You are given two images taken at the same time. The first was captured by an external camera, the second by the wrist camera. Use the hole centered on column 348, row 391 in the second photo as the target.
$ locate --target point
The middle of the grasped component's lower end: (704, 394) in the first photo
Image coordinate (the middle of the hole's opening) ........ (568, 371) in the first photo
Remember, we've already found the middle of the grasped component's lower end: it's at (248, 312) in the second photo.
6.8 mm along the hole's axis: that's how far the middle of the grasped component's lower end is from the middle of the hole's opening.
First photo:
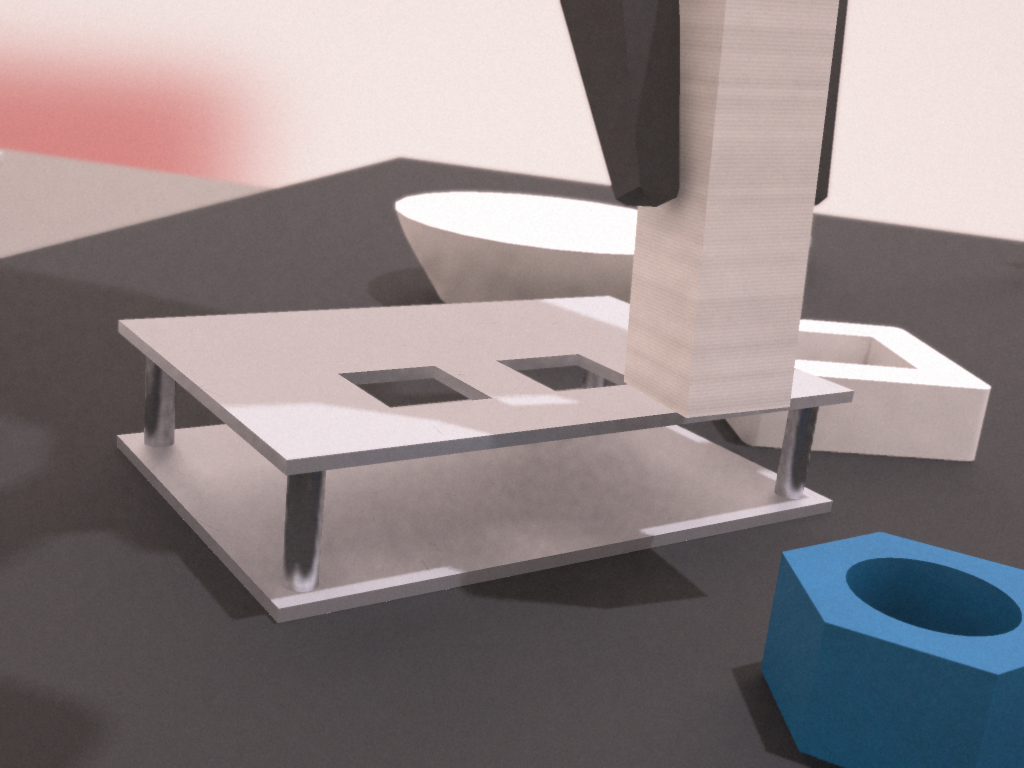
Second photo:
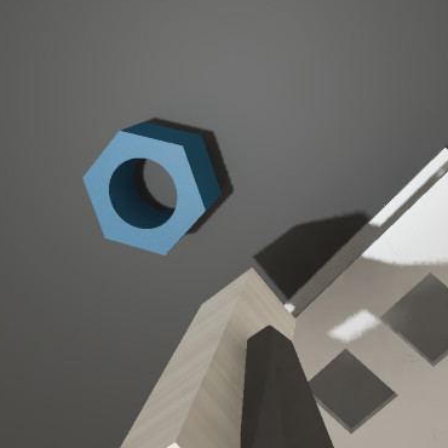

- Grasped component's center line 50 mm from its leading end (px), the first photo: (741, 29)
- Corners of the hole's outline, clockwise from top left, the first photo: (496, 360), (578, 354), (641, 383), (556, 391)
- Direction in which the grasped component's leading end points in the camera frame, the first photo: [-0.05, 0.95, 0.29]
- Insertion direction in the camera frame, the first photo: [-0.10, 0.95, 0.29]
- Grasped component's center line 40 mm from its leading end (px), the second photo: (210, 411)
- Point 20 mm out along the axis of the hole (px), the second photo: (343, 444)
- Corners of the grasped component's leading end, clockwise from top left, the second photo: (201, 304), (252, 267), (296, 320), (244, 355)
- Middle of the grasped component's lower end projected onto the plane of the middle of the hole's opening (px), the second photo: (254, 300)
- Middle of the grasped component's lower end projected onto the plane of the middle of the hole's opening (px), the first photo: (697, 439)
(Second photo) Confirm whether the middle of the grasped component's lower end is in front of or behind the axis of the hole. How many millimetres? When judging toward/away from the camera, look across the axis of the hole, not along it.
In front, 17.0 mm
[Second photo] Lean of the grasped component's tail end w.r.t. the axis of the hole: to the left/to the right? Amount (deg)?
Right, 3°
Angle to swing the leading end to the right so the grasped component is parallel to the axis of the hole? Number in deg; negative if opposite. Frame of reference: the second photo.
3
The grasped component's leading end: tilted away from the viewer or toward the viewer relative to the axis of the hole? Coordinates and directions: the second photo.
Away
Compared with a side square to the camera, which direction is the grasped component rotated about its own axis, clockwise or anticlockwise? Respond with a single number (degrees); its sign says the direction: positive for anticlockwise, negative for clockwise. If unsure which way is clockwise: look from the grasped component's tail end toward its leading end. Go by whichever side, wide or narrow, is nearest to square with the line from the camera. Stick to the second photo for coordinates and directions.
-30
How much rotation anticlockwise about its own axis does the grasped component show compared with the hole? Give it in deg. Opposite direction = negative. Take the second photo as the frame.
-9
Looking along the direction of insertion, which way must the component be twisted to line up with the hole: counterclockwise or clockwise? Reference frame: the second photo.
counterclockwise
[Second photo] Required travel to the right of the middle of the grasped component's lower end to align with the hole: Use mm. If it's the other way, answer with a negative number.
28.9
